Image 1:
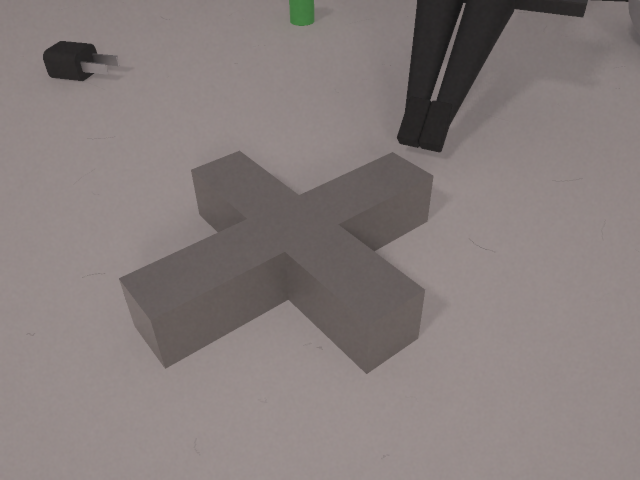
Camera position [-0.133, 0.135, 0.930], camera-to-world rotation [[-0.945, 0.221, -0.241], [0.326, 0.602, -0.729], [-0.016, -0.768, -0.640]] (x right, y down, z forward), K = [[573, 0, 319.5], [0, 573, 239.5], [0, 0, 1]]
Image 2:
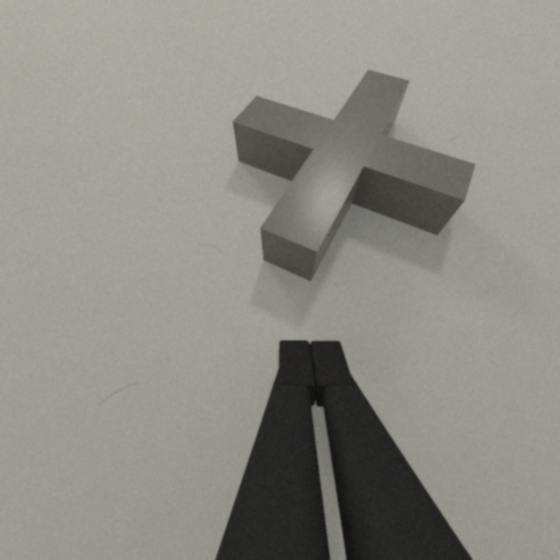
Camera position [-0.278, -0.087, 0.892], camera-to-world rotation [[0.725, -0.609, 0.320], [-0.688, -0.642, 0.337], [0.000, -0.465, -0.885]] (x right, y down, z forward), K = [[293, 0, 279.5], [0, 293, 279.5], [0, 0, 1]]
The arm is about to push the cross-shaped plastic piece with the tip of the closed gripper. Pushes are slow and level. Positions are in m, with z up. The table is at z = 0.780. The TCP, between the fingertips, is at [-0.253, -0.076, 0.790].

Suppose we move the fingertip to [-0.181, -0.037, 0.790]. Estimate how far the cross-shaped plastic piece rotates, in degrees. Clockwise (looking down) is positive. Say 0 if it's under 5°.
0

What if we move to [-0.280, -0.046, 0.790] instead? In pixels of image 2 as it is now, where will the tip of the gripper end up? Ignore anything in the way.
[195, 344]

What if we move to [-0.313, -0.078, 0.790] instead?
[166, 504]

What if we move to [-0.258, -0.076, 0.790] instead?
[298, 360]
